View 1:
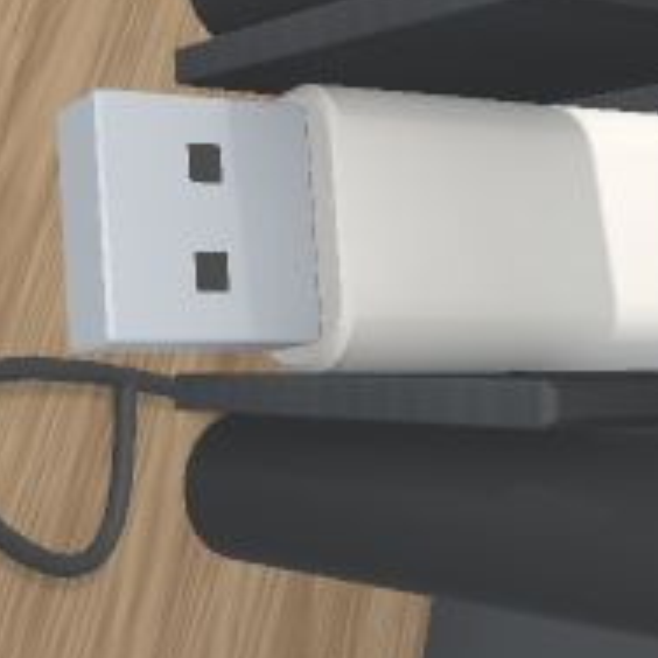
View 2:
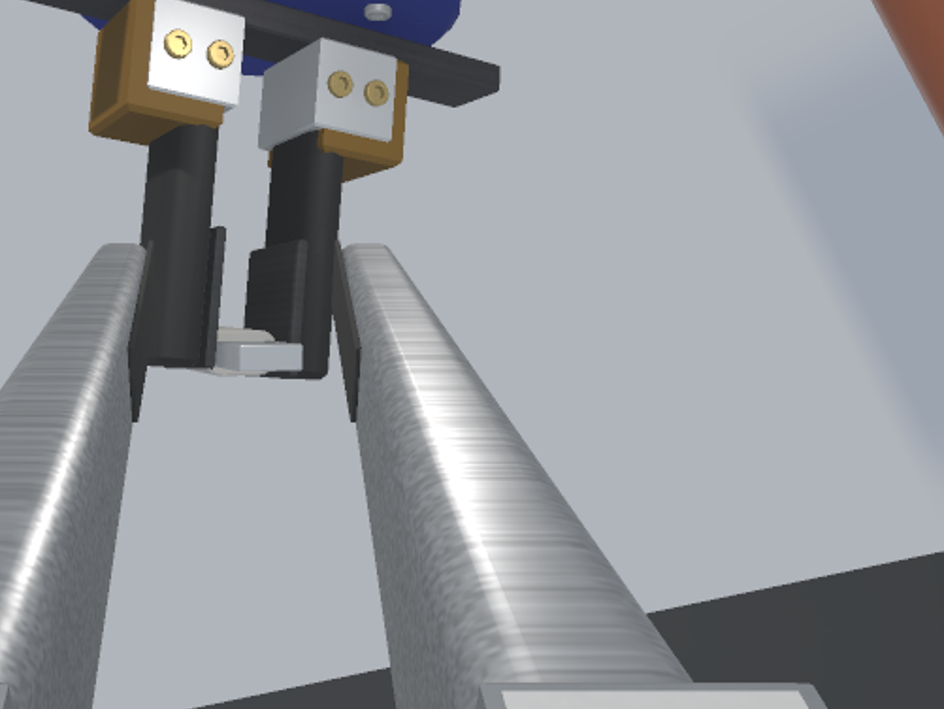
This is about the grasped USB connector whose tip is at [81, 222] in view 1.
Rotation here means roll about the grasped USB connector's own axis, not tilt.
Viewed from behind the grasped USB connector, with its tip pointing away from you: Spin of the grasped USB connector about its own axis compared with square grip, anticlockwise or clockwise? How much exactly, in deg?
6° clockwise

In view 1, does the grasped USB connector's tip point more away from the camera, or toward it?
Toward

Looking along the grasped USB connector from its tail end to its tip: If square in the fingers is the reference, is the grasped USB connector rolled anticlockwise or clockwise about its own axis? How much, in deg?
6° clockwise

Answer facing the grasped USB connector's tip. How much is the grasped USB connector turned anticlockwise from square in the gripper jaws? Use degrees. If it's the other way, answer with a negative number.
6

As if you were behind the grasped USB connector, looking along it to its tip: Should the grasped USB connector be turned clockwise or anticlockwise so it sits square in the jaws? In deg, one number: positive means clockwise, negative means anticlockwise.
-6
